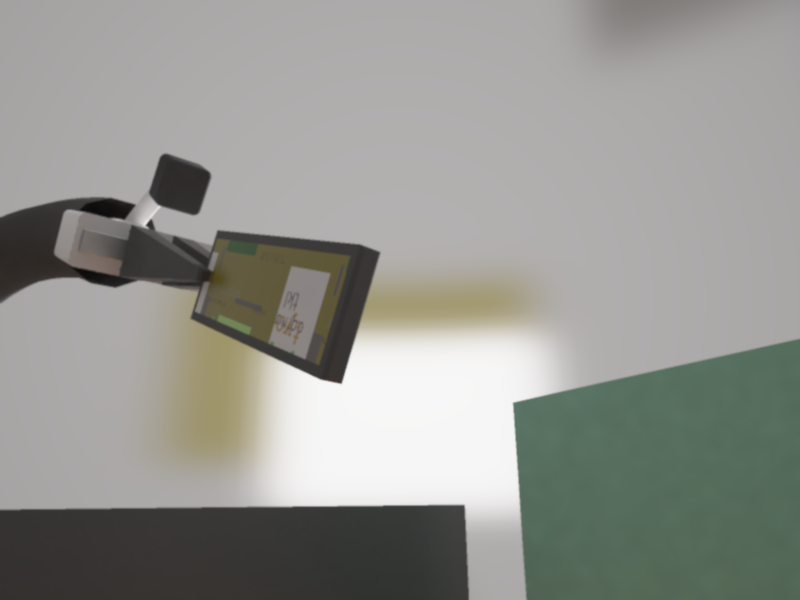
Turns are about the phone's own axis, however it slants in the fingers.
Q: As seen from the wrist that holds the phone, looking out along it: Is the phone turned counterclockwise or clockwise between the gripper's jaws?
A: Counterclockwise
